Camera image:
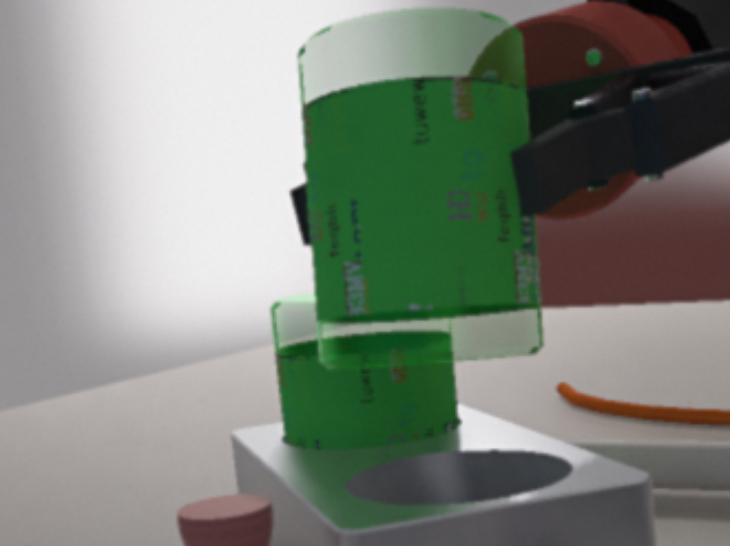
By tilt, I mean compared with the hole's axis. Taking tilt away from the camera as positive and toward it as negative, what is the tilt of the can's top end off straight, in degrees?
+8°
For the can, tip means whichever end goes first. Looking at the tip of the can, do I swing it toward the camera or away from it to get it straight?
Away
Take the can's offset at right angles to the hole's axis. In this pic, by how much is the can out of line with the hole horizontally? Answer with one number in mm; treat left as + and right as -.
+4.0 mm
